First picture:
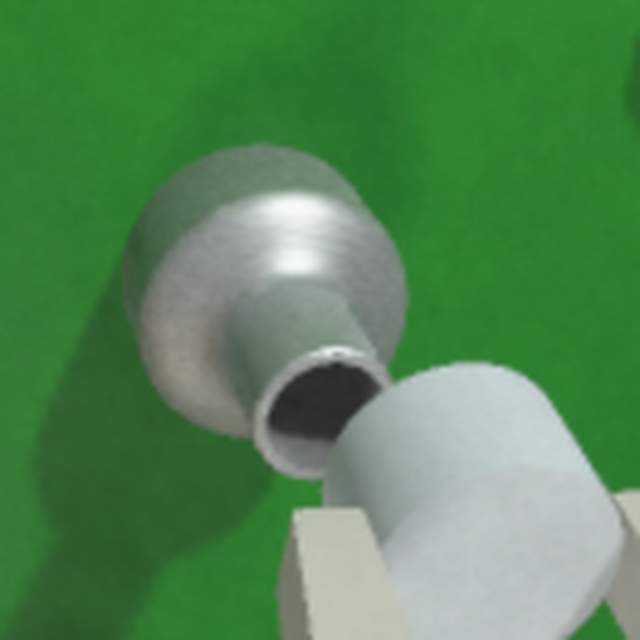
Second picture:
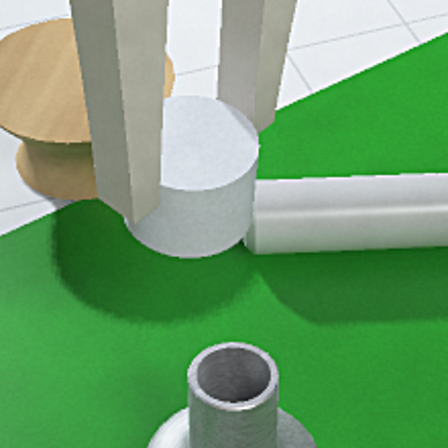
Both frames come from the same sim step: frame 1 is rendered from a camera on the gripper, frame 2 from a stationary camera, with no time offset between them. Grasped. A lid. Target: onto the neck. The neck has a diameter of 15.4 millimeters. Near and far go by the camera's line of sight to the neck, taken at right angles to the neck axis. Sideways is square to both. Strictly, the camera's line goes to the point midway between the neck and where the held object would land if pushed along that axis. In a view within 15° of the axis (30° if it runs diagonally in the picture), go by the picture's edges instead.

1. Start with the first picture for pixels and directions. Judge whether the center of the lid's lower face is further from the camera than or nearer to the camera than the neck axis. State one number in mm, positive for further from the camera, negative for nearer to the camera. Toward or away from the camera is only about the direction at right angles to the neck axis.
-8.5

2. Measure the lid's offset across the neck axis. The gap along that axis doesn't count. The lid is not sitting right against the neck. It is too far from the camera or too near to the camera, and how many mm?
Too near to the camera, by 8.5 mm.

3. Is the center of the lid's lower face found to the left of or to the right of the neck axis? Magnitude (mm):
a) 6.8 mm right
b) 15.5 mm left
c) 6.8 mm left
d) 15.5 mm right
a

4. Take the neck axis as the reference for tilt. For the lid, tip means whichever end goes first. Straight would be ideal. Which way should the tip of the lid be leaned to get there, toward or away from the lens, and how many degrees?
Away from the lens, 3°
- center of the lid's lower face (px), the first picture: (441, 468)
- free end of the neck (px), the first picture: (326, 417)
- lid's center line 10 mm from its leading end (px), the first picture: (476, 539)
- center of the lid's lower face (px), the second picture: (187, 210)
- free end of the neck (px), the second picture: (233, 374)
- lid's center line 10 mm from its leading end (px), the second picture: (189, 165)
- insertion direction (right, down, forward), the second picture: [0.00, 0.67, 0.74]
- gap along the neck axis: 29.6 mm
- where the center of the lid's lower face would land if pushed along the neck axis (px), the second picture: (190, 339)
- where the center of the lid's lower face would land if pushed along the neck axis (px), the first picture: (350, 321)

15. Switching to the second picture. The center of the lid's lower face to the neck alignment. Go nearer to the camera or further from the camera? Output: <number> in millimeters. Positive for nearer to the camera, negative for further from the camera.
8.1
